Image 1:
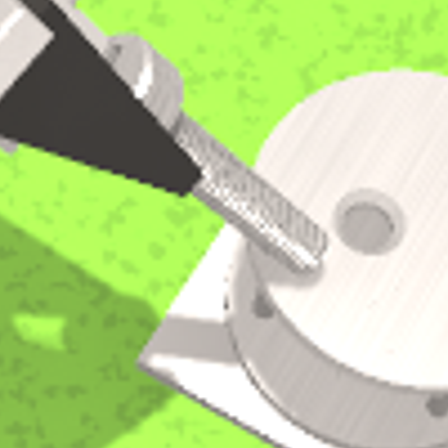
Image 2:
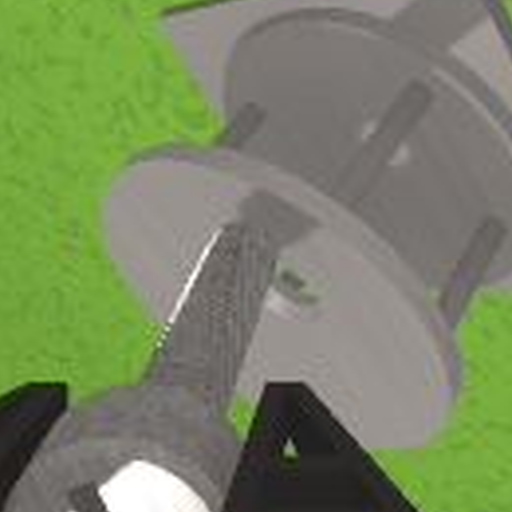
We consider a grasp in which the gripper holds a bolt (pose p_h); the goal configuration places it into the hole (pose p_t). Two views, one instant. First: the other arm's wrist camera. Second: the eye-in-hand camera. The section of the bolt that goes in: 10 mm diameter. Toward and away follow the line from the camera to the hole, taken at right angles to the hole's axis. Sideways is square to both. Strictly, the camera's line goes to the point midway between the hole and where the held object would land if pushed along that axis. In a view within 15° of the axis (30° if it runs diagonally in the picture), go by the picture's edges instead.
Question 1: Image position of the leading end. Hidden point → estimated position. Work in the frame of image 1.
(308, 252)
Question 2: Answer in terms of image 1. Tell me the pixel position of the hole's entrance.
(369, 221)
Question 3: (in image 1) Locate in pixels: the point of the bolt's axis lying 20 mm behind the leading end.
(248, 203)
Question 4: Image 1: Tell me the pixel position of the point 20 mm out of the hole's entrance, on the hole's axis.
(390, 171)
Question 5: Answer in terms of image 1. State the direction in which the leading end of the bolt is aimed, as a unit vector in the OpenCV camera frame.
[0.60, 0.44, 0.67]
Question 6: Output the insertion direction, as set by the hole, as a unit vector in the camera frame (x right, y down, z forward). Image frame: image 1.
[-0.05, 0.45, 0.89]
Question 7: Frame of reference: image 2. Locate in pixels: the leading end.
(244, 250)
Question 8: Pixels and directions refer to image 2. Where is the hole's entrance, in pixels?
(283, 293)
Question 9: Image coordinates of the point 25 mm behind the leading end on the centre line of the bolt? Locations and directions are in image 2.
(209, 332)
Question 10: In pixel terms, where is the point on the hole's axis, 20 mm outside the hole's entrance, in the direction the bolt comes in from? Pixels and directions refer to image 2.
(208, 399)
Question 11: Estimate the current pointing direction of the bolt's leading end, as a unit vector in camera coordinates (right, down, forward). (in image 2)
[0.00, -0.18, 0.98]
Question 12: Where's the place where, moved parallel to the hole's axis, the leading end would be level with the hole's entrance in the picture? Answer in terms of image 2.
(264, 225)
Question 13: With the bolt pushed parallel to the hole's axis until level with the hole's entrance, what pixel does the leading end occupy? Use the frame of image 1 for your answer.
(304, 264)
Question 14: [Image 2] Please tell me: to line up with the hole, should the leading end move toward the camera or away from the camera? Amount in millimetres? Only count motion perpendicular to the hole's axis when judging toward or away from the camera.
away, 13 mm
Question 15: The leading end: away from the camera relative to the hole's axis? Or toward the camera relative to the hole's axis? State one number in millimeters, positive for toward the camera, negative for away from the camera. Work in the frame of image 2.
13
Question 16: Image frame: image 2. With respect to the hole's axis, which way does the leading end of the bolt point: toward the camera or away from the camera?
away
